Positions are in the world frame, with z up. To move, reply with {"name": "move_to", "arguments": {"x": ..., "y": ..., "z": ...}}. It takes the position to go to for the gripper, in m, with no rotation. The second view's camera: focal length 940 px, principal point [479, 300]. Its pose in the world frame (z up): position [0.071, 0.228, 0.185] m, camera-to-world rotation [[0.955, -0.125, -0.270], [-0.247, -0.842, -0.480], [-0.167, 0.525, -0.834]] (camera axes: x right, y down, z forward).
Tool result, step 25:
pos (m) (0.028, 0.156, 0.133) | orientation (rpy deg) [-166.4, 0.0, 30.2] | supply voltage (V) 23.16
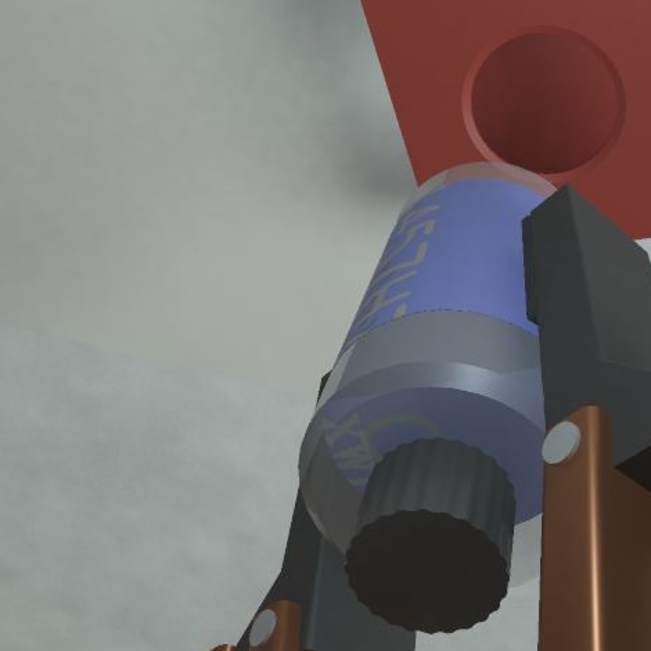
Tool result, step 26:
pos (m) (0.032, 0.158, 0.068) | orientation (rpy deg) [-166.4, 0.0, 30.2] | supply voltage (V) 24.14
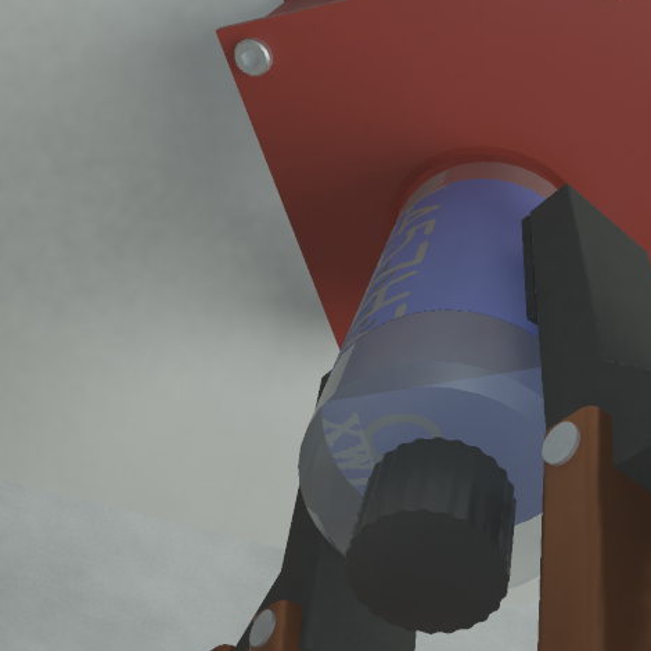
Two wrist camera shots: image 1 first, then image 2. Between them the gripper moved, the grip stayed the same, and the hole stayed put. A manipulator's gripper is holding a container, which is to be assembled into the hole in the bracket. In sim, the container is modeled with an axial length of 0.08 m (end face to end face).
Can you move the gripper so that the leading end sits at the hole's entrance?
{"name": "move_to", "arguments": {"x": 0.030, "y": 0.156, "z": 0.061}}

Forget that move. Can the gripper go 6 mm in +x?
{"name": "move_to", "arguments": {"x": 0.038, "y": 0.158, "z": 0.068}}
